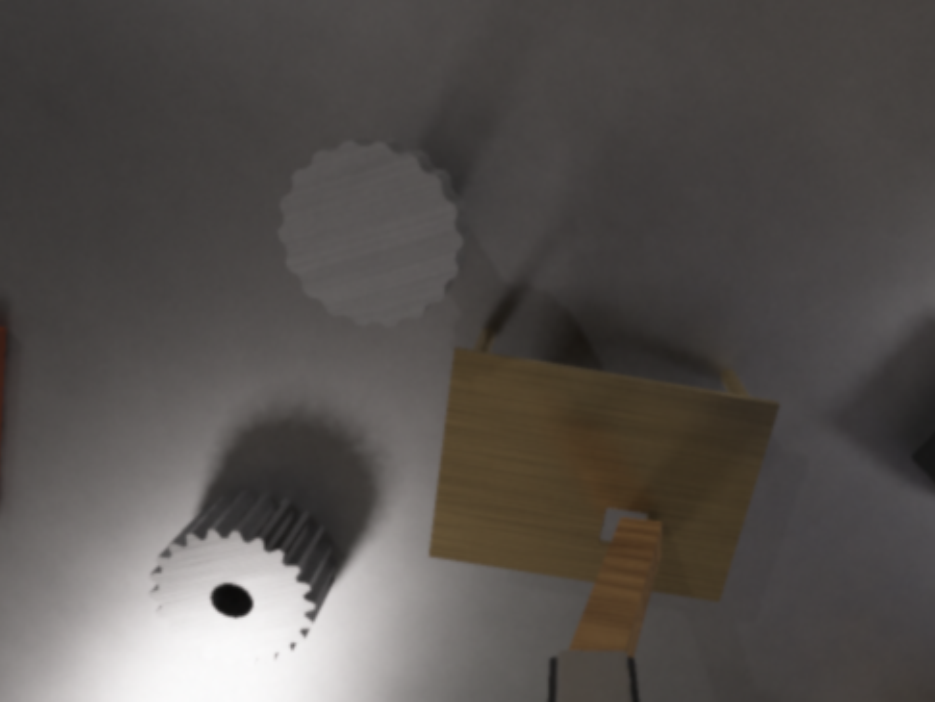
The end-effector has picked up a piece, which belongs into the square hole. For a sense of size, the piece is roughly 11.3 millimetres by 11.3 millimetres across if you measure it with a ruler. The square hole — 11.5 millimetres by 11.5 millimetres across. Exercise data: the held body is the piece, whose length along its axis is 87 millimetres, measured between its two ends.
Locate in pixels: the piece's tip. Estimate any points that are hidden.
(640, 537)

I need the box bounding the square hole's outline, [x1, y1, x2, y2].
[598, 508, 648, 550]

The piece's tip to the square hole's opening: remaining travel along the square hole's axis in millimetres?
2.5 mm

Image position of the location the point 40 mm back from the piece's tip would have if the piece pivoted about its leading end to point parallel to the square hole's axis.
(655, 633)

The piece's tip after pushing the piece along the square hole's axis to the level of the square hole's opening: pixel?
(640, 532)

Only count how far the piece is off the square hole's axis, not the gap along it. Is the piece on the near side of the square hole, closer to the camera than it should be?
No

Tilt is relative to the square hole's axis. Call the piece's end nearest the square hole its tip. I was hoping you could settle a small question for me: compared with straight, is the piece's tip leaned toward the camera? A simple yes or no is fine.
No

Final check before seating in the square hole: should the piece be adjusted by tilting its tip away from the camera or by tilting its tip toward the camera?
It should be adjusted by tilting its tip 3° toward the camera.

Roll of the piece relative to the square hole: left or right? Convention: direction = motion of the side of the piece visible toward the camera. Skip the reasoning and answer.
Left

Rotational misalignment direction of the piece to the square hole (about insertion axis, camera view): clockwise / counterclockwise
counterclockwise

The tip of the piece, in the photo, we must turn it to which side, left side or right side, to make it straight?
left

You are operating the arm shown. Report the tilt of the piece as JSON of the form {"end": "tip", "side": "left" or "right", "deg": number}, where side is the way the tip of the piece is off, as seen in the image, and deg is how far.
{"end": "tip", "side": "right", "deg": 14}
